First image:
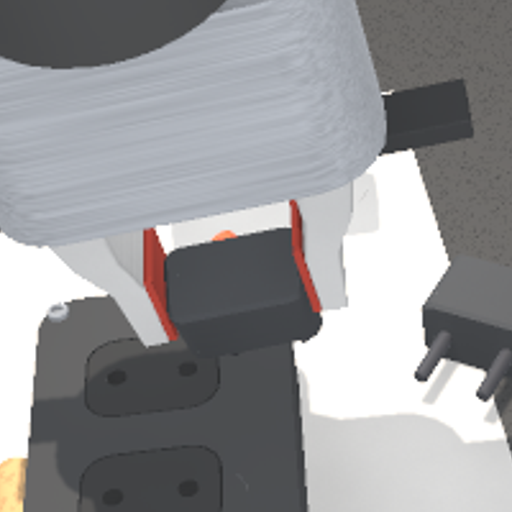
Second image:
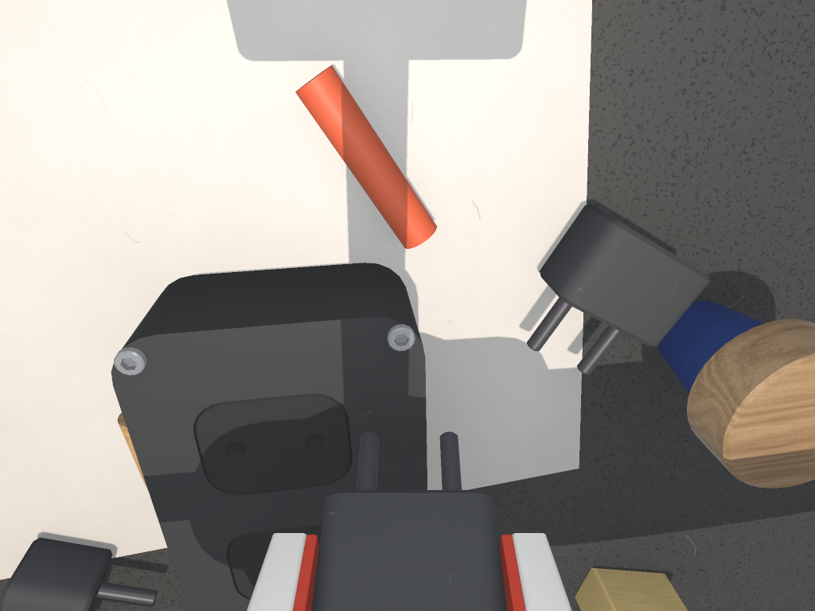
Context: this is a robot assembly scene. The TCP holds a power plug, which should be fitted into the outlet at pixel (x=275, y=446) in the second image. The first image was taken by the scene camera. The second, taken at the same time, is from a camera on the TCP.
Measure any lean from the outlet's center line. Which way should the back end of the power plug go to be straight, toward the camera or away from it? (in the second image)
Toward the camera, by 20°.

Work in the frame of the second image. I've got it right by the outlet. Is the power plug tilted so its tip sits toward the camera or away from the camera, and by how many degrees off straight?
Tip toward the camera, 20°

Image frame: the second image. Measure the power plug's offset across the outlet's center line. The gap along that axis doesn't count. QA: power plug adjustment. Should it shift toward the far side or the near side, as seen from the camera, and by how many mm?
Far side, 4.7 mm

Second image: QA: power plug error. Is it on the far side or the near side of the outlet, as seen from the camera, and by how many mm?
Near side, 4.7 mm

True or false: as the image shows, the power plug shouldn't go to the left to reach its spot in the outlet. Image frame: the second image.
False

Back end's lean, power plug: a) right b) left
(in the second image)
b

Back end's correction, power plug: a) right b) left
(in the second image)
a

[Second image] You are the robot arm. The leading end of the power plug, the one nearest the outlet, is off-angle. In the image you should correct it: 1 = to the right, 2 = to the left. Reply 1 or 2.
2
